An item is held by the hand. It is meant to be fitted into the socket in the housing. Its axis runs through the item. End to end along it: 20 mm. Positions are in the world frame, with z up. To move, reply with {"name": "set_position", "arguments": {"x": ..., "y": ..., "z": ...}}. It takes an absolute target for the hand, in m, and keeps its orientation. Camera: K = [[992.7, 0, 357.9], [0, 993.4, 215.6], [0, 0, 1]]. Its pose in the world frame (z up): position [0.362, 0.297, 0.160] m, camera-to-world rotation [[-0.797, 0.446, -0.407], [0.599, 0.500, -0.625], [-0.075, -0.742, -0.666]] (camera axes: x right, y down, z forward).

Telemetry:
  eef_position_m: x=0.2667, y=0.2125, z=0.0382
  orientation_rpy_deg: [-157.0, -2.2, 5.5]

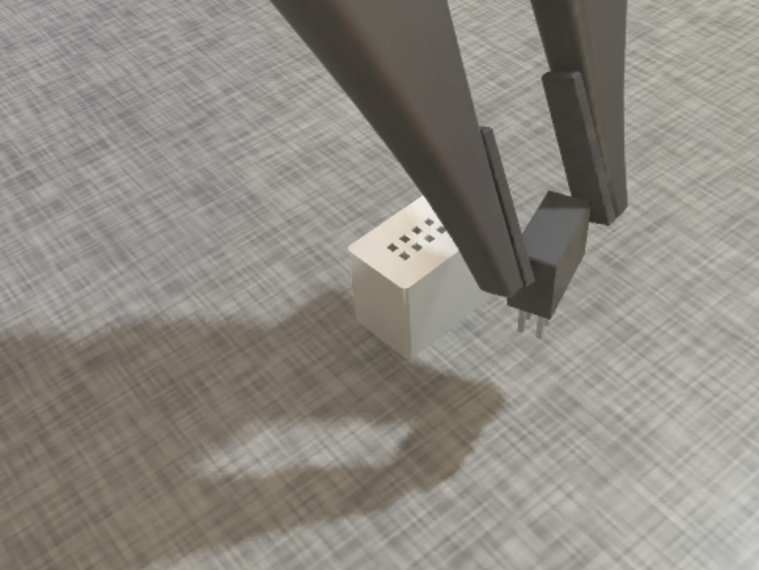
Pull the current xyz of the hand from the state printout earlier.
x=0.2667, y=0.2125, z=0.0382
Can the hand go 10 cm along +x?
{"name": "set_position", "arguments": {"x": 0.3667, "y": 0.2125, "z": 0.0382}}
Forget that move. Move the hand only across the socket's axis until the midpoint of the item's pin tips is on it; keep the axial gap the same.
{"name": "set_position", "arguments": {"x": 0.2694, "y": 0.1810, "z": 0.0382}}
